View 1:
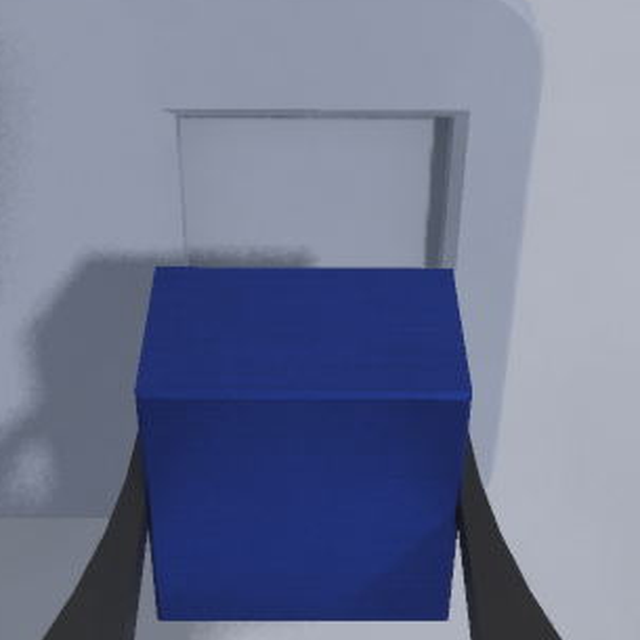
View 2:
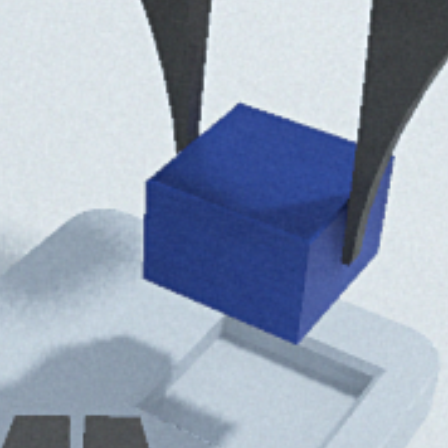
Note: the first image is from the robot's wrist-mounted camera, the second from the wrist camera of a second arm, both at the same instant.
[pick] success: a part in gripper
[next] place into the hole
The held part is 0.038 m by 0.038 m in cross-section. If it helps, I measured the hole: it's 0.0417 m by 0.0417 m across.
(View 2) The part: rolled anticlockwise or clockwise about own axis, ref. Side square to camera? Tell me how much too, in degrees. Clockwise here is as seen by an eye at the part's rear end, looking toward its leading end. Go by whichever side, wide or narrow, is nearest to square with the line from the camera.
26 deg clockwise
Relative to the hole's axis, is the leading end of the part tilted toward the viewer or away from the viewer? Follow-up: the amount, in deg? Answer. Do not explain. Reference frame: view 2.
0 deg
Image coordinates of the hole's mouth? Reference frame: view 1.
(313, 243)
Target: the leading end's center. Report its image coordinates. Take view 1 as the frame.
(303, 382)
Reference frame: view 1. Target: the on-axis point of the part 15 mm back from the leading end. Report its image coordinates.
(303, 453)
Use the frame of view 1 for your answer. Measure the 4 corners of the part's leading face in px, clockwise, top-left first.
(161, 268), (446, 269), (429, 482), (177, 482)
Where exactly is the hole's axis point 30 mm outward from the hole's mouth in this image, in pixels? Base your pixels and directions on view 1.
(314, 355)
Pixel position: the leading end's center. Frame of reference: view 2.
(261, 268)
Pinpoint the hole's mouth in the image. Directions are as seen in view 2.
(257, 385)
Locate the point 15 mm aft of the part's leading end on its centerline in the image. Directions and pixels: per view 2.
(267, 213)
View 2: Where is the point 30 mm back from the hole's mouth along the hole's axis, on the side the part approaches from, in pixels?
(267, 287)
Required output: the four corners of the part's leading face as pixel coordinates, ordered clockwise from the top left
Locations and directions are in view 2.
(146, 280), (232, 201), (374, 255), (295, 345)
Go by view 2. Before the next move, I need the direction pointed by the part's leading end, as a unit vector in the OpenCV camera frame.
[0.01, 0.77, 0.63]
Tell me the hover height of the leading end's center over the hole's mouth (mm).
35.4
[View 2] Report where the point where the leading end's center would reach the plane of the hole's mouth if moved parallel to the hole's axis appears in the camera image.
(249, 384)
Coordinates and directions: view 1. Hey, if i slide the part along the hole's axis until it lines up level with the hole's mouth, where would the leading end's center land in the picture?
(304, 246)
